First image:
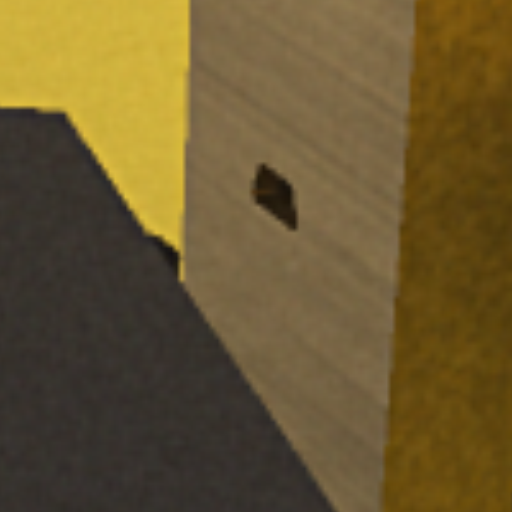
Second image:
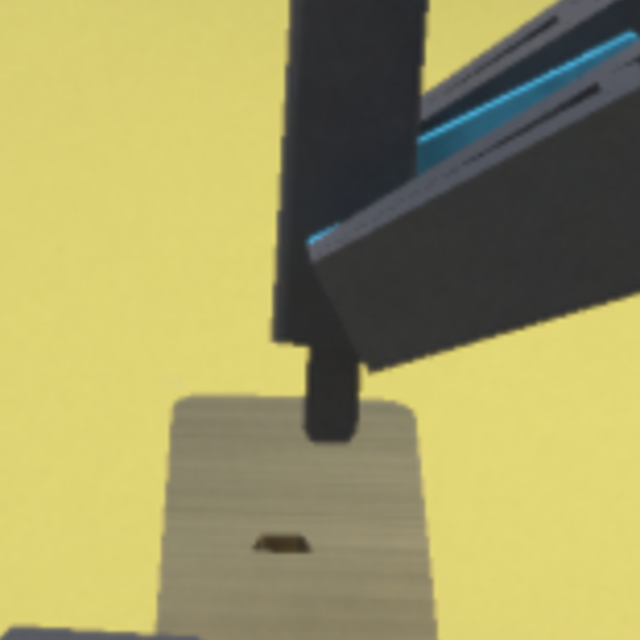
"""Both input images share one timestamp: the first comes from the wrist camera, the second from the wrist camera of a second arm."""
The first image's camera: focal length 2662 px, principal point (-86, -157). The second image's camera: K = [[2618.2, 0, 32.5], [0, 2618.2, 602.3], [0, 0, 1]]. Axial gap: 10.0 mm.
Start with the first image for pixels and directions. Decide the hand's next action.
Tilt the gripped insert's tail end 8° toward the bottom of the picture and 6° further from the camera, pivoting on its leading end. Shift the gripped insert 2 mm toward the top of the picture and 3 mm further from the camera. Then slide it straight in.
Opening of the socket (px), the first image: (275, 194)
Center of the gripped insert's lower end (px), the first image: (167, 257)
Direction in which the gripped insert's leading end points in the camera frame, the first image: [0.87, -0.02, 0.49]
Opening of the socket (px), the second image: (282, 543)
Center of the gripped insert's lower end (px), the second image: (328, 440)
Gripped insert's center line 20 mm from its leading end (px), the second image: (344, 202)
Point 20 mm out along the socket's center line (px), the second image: (293, 329)
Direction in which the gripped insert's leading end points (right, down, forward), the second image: [-0.02, 0.93, 0.37]
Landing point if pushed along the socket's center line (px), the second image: (322, 545)
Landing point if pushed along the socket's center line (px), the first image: (306, 218)
